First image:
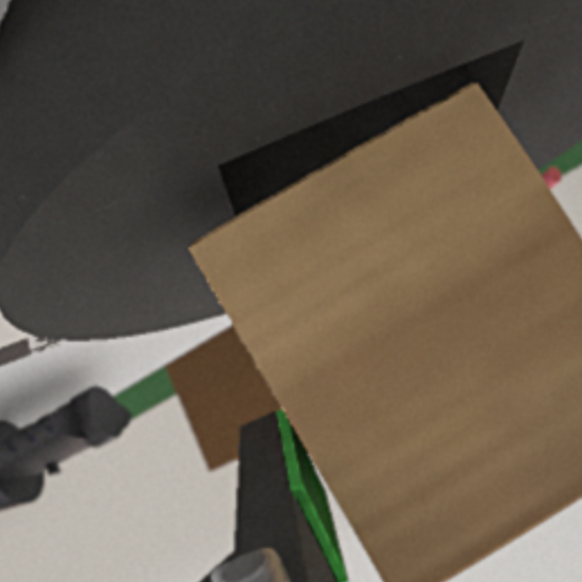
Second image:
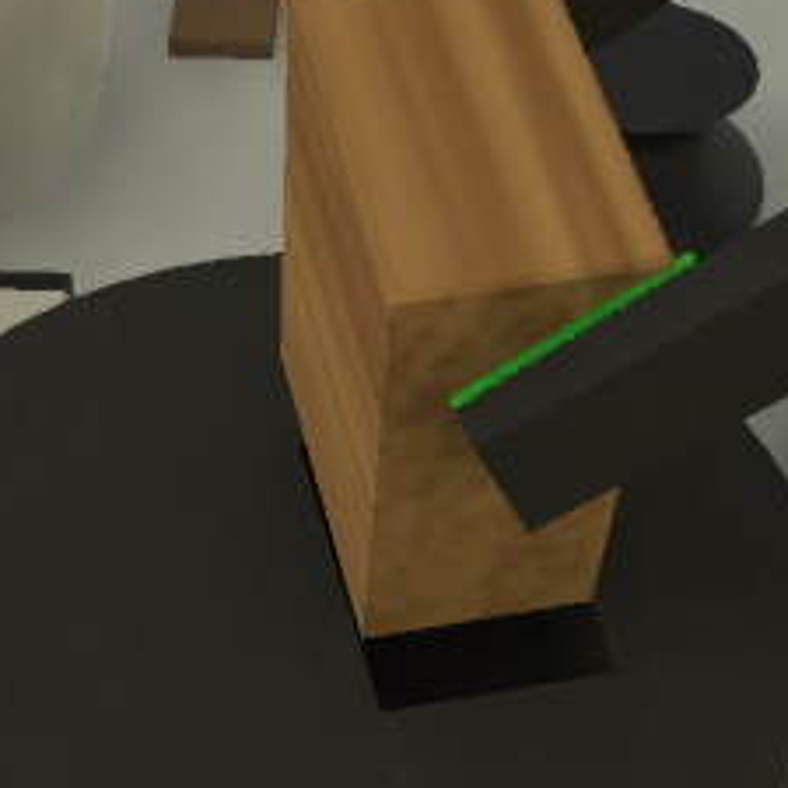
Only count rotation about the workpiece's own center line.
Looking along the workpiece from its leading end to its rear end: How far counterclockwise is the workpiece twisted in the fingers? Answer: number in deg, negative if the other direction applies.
4
